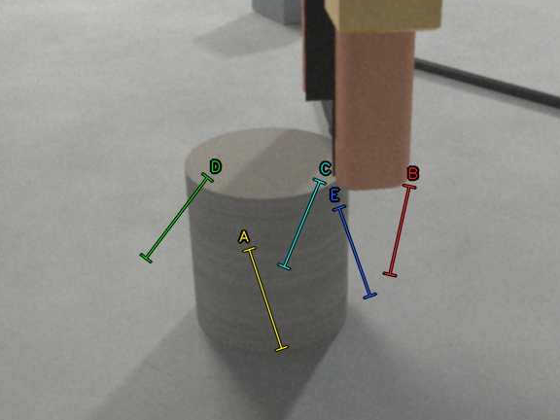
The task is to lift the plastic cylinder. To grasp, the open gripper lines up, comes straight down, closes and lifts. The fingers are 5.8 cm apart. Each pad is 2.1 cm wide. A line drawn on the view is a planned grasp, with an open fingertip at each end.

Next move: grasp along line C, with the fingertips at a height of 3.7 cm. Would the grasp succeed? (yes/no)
yes
